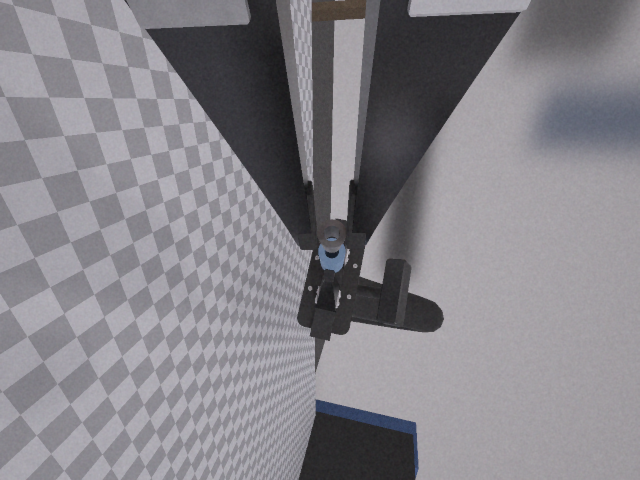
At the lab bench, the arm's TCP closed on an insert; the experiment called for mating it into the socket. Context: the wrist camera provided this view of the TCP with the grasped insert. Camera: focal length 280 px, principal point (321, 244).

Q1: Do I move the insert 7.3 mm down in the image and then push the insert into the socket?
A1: Not yet. That move goes the wrong way. Shift the insert 7.3 mm up in the image. Then slide it straight in.
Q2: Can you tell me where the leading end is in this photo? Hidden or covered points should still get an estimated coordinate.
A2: (331, 243)
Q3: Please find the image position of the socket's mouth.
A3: (331, 251)
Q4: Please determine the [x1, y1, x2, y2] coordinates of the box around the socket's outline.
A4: [324, 244, 339, 258]
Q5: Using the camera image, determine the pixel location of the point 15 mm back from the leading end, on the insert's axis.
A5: (331, 234)
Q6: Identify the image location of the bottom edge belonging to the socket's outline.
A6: (331, 258)
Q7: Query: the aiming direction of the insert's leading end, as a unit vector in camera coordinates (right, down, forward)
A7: [0.04, 0.24, 0.97]
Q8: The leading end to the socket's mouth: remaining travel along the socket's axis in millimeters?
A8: Can't tell exactly from nearly end-on: roughly 37 to 56 mm. A side view would settle it.
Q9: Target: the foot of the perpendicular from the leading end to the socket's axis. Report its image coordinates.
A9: (331, 228)
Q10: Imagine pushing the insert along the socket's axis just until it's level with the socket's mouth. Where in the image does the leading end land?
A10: (332, 262)
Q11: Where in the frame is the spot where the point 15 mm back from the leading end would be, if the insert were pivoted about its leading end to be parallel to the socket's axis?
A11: (331, 234)
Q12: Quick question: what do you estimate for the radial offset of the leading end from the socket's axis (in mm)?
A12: 7.3 mm
